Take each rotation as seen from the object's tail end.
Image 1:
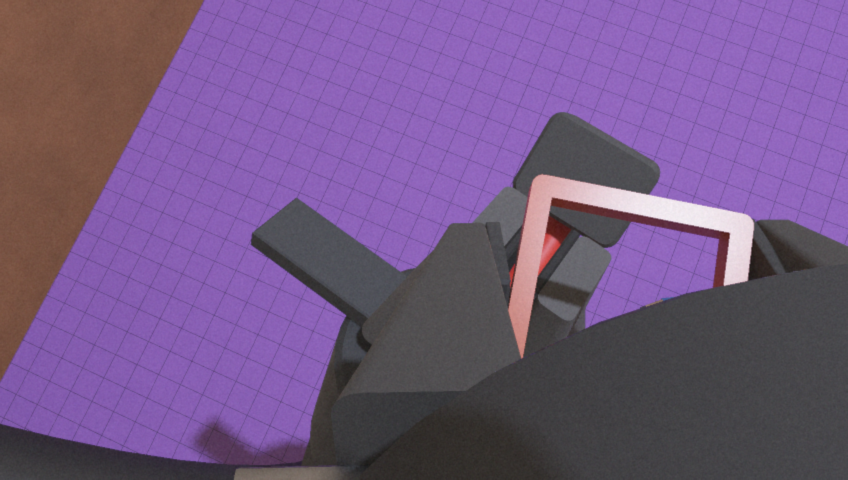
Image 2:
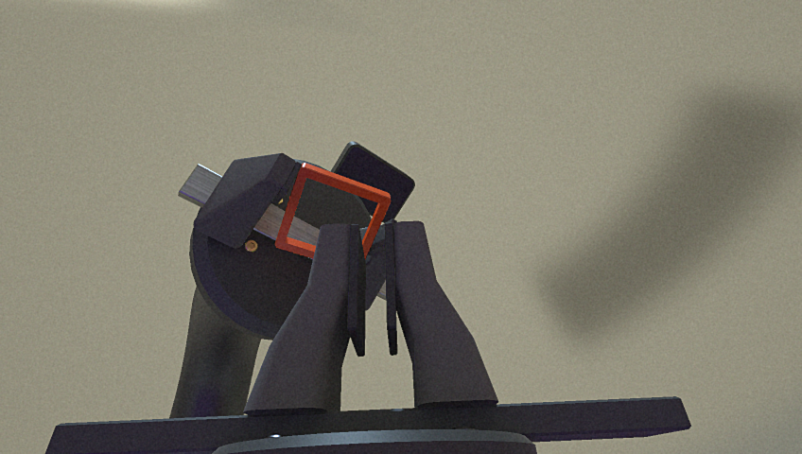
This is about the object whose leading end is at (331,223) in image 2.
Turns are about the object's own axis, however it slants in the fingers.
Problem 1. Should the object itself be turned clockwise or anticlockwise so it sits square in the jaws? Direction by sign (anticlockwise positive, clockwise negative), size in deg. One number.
13.0

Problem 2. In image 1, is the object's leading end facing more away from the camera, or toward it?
away
